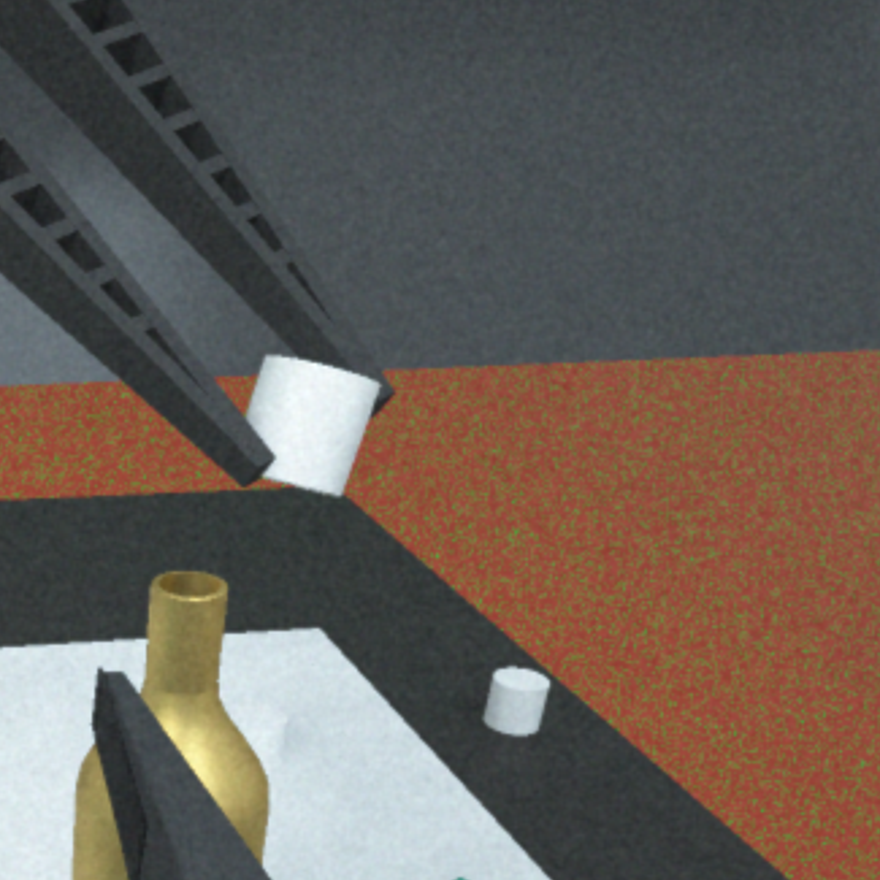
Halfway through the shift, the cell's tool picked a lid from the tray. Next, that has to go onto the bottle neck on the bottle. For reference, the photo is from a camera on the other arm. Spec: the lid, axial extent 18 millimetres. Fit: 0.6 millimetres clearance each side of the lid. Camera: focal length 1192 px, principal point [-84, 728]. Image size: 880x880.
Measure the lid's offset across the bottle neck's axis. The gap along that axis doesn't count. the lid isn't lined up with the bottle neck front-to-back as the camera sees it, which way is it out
forward, toward the camera
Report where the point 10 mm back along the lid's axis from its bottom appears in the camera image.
[304, 421]
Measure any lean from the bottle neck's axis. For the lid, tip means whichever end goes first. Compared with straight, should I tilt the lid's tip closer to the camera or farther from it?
Farther from the camera.
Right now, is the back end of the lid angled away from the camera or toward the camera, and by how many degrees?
Away from the camera, 17 degrees
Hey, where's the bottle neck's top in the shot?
[189, 584]
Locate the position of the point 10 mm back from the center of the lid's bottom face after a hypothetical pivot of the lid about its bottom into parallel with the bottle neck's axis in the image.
[291, 421]
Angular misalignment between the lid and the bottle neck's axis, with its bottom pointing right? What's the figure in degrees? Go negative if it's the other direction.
-12
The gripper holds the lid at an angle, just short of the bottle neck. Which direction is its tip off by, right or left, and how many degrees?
Left, 12 degrees
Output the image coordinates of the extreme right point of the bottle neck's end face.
[228, 587]
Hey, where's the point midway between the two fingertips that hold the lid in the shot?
[320, 439]
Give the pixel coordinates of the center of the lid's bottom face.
[284, 482]
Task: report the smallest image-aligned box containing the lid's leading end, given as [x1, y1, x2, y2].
[229, 468, 340, 498]
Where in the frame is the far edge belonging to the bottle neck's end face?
[192, 570]
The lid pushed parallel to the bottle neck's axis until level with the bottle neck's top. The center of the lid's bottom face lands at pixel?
[268, 610]
